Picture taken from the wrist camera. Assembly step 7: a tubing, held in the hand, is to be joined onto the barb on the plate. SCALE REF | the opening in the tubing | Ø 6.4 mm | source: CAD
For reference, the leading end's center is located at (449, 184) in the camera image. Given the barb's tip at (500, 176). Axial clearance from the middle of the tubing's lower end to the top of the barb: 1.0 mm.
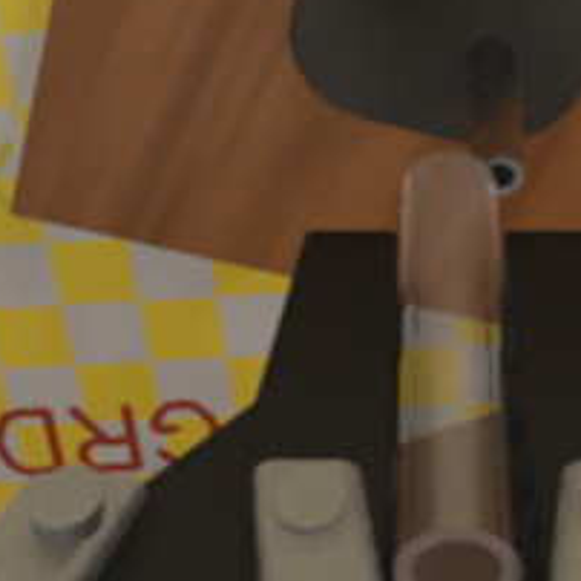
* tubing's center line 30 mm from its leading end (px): (454, 461)
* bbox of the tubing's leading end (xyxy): [404, 148, 493, 219]
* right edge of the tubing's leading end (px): (494, 182)
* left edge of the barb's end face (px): (477, 177)
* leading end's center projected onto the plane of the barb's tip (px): (448, 177)
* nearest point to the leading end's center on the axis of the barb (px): (501, 183)

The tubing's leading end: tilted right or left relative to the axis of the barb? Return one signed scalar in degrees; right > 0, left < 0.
0

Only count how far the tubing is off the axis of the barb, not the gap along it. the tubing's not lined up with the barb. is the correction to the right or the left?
to the right

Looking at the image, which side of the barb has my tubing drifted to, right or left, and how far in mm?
Left, 5.2 mm

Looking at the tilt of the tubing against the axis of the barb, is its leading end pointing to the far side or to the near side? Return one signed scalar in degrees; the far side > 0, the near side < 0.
-3
